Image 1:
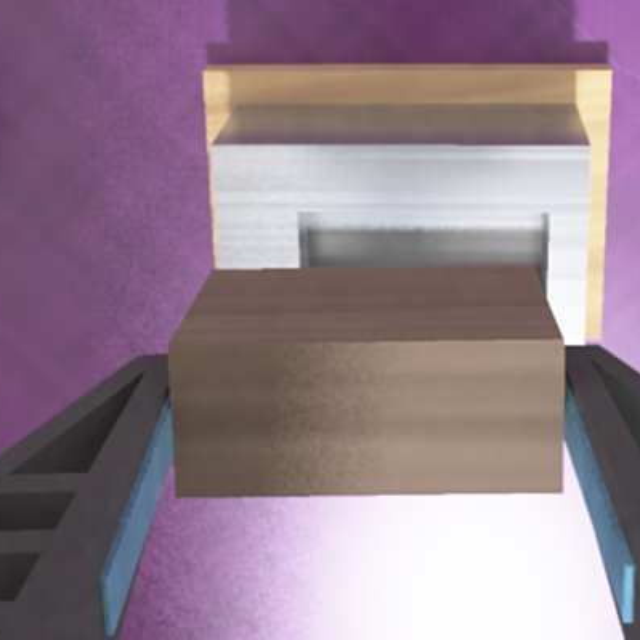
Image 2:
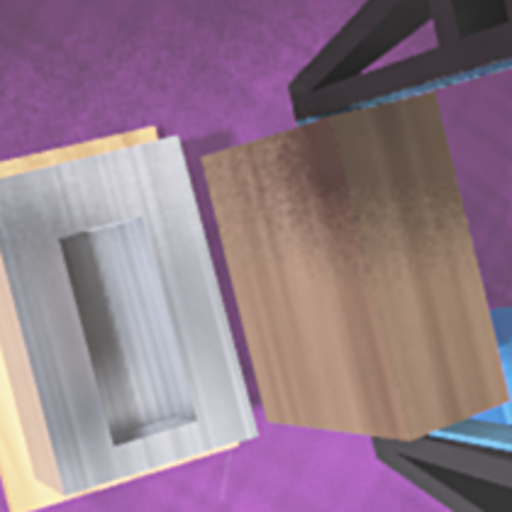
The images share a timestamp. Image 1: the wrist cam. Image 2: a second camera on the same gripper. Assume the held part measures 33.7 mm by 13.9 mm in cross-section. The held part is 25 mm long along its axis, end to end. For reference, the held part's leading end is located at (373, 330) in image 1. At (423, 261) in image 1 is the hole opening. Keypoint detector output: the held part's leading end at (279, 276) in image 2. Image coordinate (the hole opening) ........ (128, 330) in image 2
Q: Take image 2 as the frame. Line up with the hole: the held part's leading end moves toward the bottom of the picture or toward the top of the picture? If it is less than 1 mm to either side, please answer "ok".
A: down
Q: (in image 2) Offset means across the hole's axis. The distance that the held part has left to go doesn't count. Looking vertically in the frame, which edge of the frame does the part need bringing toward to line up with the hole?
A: The bottom edge
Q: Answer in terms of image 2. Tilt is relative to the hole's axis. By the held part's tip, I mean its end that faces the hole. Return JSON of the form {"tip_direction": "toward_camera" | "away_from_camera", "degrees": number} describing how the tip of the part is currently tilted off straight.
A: {"tip_direction": "toward_camera", "degrees": 8}
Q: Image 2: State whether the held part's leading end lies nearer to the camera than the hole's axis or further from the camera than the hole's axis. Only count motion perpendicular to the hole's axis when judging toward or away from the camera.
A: further
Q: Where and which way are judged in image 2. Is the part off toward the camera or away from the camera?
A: away from the camera
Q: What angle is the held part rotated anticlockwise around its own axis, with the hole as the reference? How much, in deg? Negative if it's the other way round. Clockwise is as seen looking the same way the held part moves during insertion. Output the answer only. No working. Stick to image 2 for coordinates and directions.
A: 0
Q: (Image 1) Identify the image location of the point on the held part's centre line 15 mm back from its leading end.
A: (370, 379)
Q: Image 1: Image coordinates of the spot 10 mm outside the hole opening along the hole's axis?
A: (421, 291)
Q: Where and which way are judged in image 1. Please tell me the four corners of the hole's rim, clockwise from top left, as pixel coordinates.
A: (297, 211), (549, 212), (547, 311), (301, 309)
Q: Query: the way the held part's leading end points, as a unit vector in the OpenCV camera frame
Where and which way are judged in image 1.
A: [0.01, -0.17, 0.99]
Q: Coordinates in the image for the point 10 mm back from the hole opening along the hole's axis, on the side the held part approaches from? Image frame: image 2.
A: (148, 329)
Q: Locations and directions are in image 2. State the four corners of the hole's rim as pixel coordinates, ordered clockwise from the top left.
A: (58, 237), (142, 215), (197, 421), (113, 446)
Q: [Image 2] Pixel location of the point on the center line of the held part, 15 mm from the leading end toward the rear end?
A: (358, 268)
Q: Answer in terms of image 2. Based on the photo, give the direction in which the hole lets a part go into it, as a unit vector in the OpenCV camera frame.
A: [-0.21, 0.07, 0.97]
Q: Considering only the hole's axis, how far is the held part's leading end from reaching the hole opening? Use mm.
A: 39.3 mm
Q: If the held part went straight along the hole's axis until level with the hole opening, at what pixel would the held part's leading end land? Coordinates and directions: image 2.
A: (170, 291)
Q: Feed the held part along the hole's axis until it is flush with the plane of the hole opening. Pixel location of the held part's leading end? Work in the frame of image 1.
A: (392, 203)
